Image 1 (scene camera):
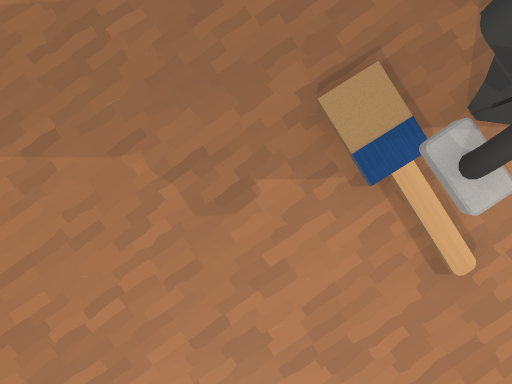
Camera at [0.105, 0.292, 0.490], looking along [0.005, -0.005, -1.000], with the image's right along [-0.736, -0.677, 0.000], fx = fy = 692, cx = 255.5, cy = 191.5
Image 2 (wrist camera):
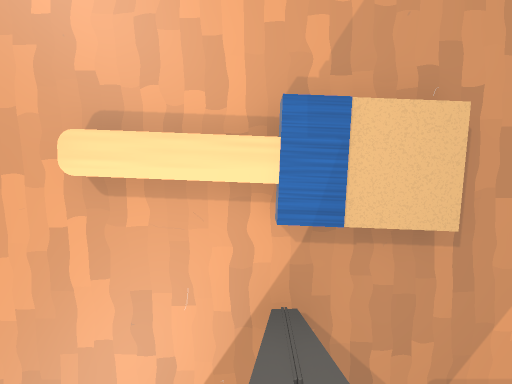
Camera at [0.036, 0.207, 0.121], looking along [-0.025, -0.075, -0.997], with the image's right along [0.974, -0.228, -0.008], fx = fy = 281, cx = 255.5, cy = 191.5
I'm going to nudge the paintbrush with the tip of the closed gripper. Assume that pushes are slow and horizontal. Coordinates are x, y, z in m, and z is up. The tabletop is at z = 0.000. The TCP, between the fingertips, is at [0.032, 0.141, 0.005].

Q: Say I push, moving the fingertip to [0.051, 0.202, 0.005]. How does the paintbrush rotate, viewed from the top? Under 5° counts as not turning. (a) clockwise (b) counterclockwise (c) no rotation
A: c

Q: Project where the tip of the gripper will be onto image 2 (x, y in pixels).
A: [295, 172]

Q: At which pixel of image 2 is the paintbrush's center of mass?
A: [297, 161]
